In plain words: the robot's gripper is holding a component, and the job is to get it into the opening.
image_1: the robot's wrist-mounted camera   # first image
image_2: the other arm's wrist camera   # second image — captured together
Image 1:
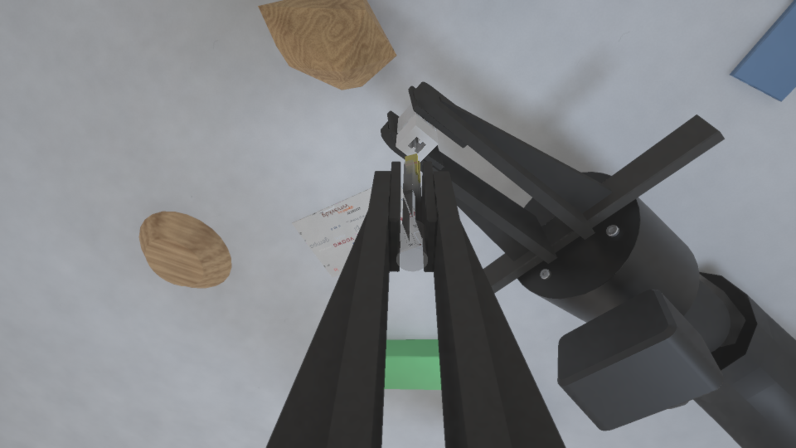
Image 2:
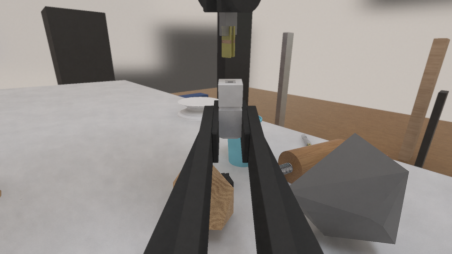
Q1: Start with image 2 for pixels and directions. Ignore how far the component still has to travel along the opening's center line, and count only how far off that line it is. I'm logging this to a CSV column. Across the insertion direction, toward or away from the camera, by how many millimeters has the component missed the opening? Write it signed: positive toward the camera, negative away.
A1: -0.9
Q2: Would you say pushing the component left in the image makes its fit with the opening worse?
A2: Yes
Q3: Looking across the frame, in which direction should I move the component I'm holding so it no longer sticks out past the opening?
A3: To the right.
